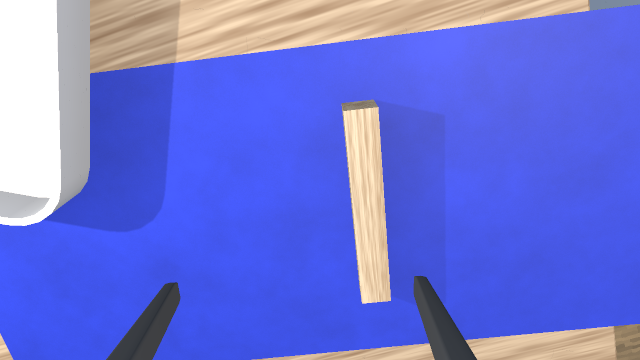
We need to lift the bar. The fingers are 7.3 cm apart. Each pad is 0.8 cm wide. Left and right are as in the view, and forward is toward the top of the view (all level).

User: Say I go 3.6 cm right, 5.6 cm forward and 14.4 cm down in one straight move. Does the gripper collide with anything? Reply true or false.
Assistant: false
